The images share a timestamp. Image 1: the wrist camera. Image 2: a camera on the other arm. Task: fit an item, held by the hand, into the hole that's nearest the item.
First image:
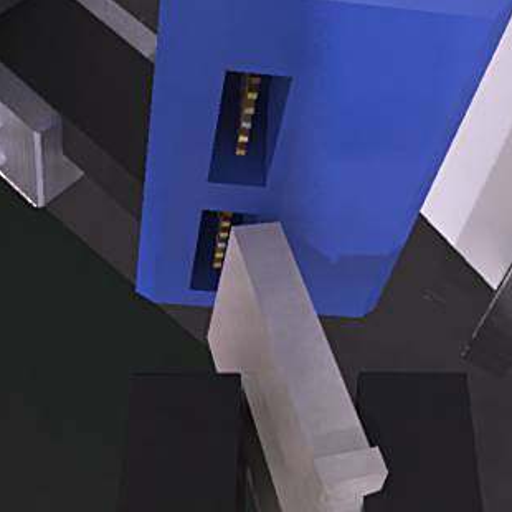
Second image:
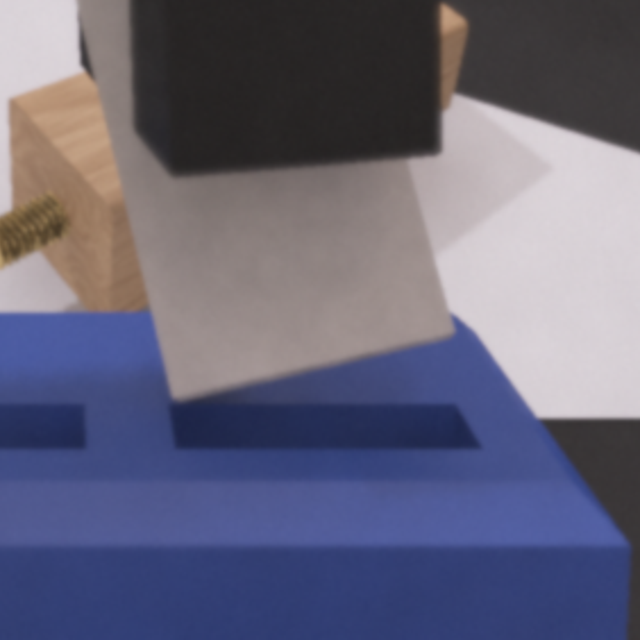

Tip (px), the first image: x=241, y=279
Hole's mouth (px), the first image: x=221, y=254
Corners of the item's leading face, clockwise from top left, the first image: x=230, y=224, x=278, y=219, x=250, y=328, x=206, y=335
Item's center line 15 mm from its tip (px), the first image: x=289, y=419
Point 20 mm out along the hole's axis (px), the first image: x=207, y=475
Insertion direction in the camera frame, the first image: [0.00, -0.74, 0.67]
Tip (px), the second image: x=311, y=364
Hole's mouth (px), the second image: x=320, y=425
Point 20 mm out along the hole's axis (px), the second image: x=328, y=49
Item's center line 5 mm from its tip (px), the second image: x=287, y=271
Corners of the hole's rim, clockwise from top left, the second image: x=168, y=404, x=455, y=404, x=483, y=449, x=175, y=449
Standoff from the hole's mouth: 2.5 mm
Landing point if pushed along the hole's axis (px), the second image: x=311, y=409
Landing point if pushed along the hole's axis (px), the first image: x=242, y=255

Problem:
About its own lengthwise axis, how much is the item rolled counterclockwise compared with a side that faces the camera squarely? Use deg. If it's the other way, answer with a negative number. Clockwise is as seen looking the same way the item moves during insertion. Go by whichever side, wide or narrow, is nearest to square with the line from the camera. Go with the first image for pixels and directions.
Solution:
-22

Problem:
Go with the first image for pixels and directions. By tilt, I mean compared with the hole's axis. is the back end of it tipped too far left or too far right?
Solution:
right

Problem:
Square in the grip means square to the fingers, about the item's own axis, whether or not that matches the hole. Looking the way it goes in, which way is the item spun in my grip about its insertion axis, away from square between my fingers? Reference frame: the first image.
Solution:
Clockwise

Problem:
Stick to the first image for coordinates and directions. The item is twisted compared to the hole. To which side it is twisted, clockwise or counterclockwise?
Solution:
Clockwise

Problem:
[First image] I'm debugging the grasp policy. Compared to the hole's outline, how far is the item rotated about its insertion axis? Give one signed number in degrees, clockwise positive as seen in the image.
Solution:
4°

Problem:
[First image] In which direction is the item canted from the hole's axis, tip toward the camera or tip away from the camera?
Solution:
Away

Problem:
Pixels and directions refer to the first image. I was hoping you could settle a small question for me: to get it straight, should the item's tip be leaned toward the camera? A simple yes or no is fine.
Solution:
Yes

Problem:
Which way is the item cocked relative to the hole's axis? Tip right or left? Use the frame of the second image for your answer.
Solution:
Right

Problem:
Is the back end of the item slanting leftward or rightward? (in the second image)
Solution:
It slants leftward.
